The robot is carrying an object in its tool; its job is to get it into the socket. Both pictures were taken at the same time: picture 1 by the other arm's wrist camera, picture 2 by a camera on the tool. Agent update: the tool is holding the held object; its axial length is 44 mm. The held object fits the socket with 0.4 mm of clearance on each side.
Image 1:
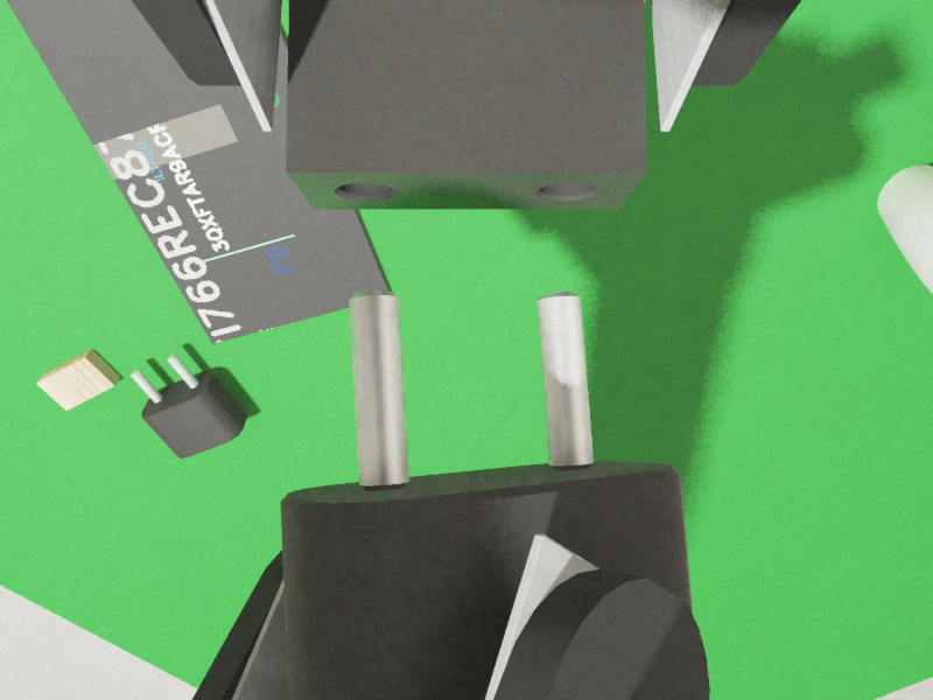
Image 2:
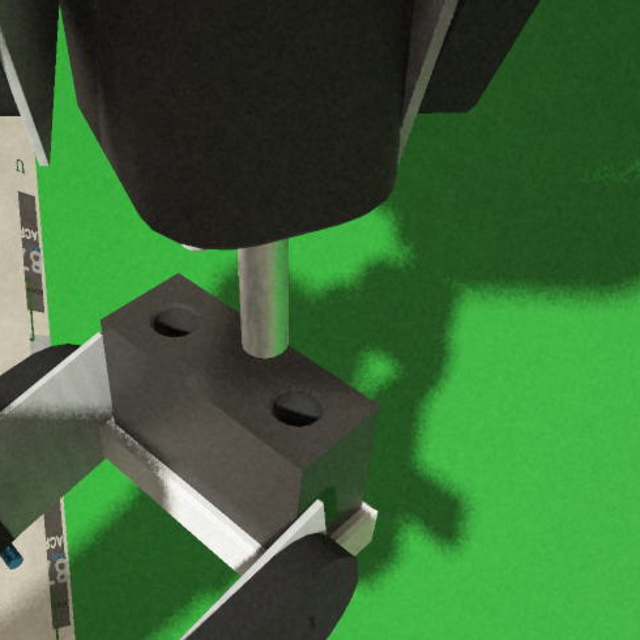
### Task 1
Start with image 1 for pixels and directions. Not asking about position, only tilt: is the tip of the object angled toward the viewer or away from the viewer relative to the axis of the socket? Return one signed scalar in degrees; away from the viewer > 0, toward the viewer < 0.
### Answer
0
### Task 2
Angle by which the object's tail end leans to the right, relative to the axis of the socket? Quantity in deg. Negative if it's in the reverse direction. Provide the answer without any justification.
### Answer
+4
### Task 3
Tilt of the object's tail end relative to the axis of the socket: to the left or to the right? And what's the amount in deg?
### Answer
Right, 4°
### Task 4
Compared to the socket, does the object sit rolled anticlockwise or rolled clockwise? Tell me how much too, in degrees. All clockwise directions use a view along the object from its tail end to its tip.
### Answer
Clockwise, 24°
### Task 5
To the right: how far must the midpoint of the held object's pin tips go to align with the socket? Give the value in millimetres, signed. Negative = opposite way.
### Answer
-0.4
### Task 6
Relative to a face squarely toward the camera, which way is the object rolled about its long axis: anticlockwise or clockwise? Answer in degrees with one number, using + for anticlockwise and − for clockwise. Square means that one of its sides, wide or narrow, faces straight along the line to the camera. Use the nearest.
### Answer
-25
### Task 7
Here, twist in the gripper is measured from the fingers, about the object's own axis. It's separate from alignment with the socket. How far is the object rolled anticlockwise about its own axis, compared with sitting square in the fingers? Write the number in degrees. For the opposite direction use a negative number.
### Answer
+20
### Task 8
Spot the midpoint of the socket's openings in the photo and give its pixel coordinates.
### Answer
(466, 192)
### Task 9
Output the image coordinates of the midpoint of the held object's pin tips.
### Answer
(471, 294)
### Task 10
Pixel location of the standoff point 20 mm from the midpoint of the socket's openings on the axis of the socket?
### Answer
(466, 404)
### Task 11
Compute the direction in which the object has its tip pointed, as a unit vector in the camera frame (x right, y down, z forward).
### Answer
[-0.07, -0.99, 0.08]
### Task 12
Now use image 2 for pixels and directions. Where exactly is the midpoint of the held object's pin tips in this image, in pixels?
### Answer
(230, 290)
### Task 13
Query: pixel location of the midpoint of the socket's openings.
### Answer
(233, 360)
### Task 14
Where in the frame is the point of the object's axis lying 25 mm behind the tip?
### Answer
(216, 47)
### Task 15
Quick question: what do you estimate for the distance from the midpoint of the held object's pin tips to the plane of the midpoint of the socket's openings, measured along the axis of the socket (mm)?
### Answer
9.7 mm
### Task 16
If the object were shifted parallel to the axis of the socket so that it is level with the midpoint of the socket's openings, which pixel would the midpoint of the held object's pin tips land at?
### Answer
(229, 359)
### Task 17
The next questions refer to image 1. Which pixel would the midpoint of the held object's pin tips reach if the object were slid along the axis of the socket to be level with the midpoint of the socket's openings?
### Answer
(471, 192)
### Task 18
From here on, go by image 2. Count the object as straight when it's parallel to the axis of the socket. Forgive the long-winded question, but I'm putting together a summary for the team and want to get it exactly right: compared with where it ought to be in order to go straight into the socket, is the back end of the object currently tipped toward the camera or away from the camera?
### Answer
Away
